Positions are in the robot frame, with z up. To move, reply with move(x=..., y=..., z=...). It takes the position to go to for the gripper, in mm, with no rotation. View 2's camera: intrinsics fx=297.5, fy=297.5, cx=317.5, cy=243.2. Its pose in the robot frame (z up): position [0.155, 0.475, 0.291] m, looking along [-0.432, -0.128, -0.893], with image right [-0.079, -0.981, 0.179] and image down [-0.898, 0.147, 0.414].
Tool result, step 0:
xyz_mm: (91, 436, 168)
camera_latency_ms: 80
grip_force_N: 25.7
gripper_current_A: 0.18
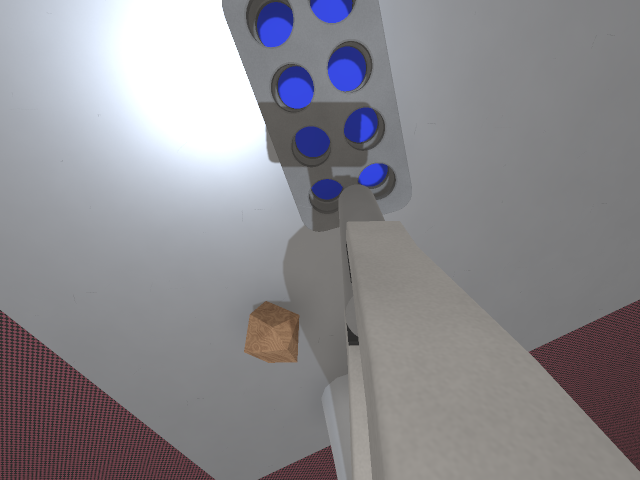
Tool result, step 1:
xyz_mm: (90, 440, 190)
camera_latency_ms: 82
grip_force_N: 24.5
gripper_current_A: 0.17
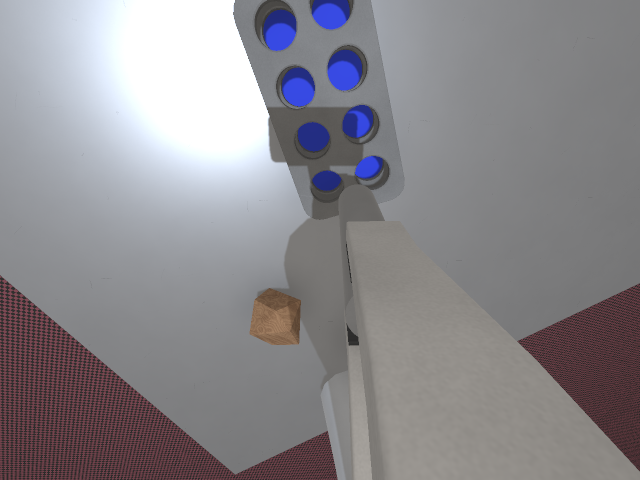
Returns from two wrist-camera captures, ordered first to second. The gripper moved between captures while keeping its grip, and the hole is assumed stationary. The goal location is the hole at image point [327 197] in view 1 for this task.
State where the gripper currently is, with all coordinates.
(90, 440, 190)

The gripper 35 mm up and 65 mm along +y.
move(x=90, y=505, z=225)
